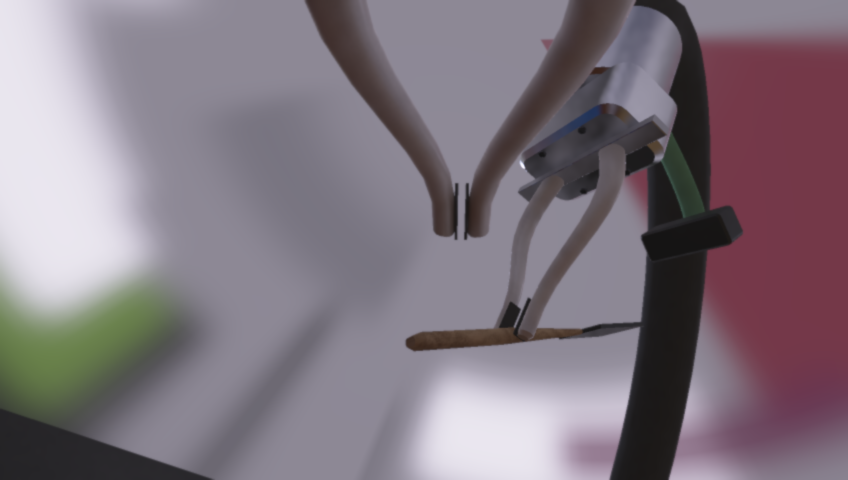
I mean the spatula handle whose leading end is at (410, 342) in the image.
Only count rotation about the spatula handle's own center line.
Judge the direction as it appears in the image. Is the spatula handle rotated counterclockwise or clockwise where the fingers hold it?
counterclockwise

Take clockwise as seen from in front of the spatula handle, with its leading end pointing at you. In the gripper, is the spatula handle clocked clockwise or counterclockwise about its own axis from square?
counterclockwise
